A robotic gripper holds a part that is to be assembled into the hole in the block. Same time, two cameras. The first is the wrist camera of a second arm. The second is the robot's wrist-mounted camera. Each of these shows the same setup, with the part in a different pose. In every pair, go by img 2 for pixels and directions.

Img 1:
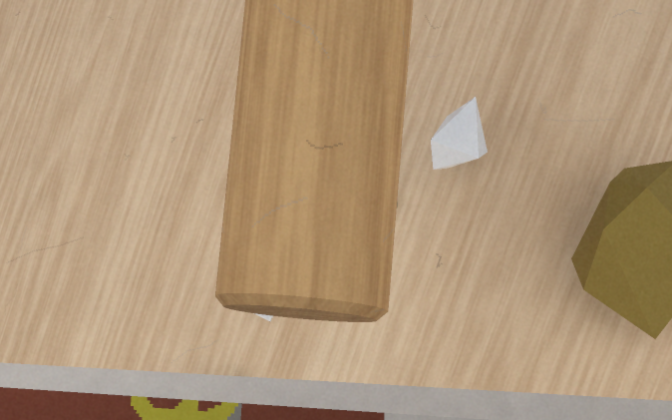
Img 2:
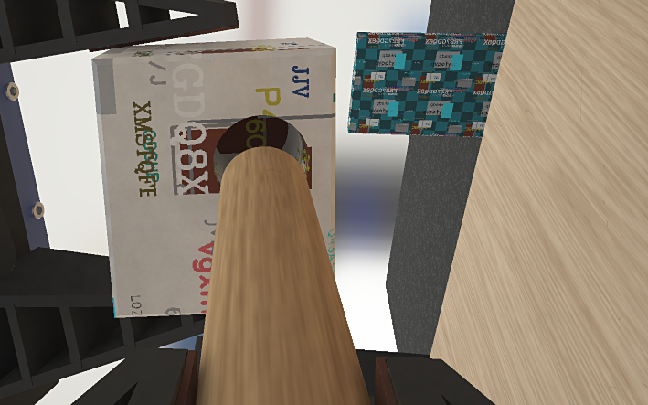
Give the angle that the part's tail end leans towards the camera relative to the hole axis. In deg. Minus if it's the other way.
-2
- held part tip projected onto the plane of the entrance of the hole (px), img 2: (260, 174)
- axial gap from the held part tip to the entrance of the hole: 6.0 mm

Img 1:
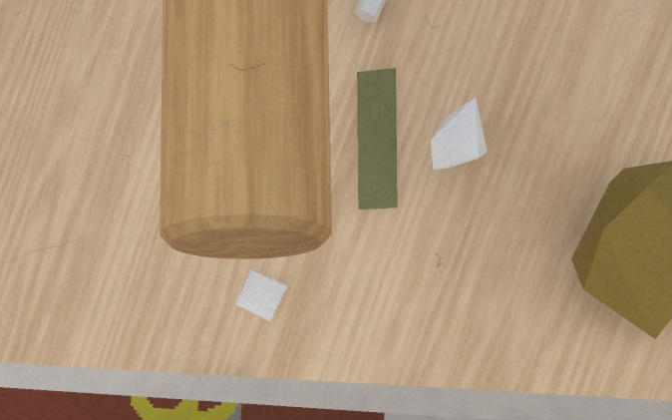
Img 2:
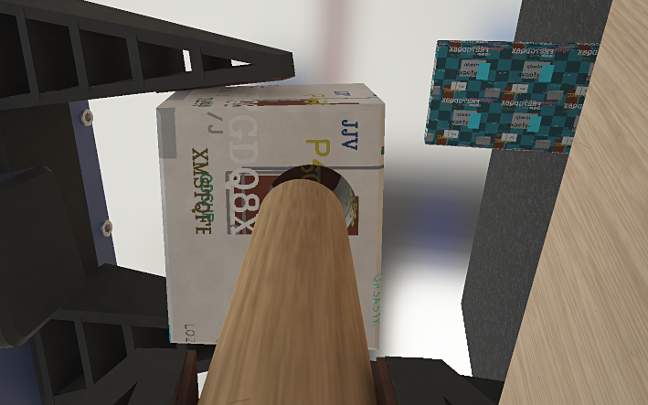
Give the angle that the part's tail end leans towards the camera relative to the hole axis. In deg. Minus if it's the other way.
+3
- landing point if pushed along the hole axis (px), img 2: (299, 196)
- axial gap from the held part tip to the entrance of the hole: 10.9 mm

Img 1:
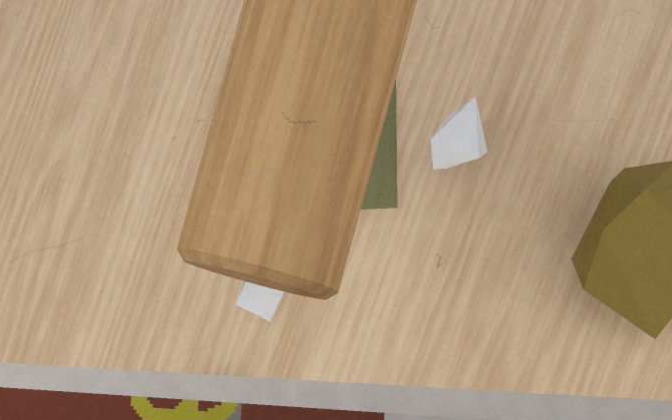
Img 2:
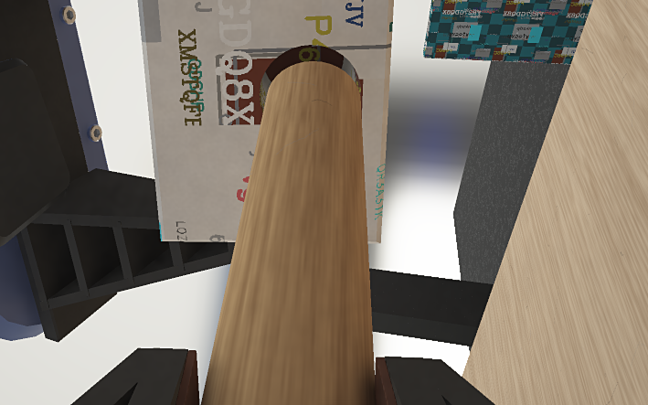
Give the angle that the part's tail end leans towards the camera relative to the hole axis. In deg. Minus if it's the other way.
-12
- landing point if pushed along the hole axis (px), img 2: (309, 84)
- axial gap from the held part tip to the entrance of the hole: 8.6 mm

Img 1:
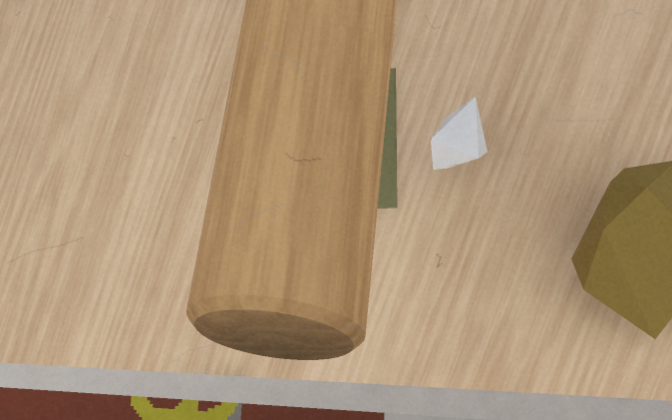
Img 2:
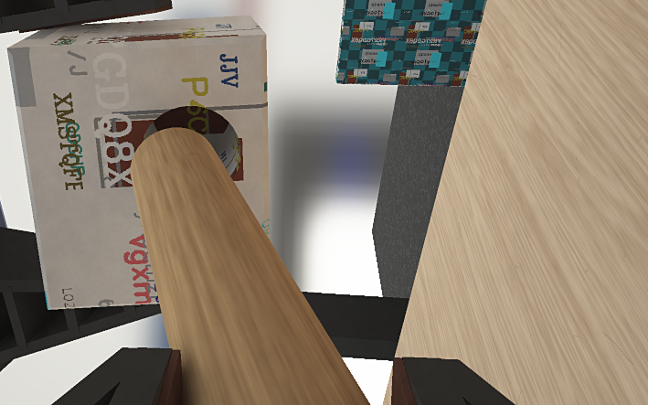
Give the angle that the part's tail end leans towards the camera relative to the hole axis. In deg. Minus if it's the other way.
-2
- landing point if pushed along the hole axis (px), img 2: (174, 157)
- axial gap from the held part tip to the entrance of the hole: 3.9 mm

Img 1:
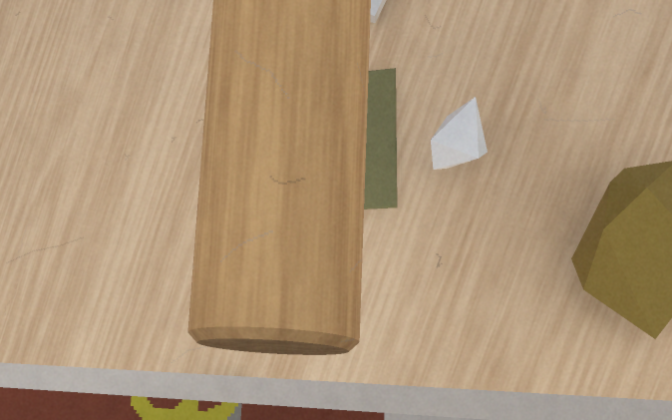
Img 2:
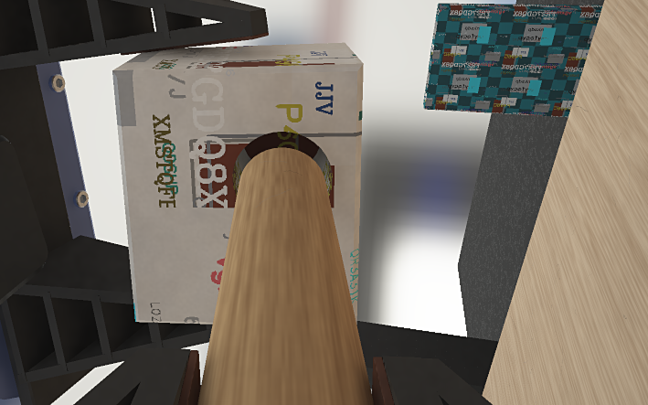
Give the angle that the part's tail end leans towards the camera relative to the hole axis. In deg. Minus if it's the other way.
0
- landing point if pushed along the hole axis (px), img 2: (282, 179)
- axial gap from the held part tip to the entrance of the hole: 3.4 mm
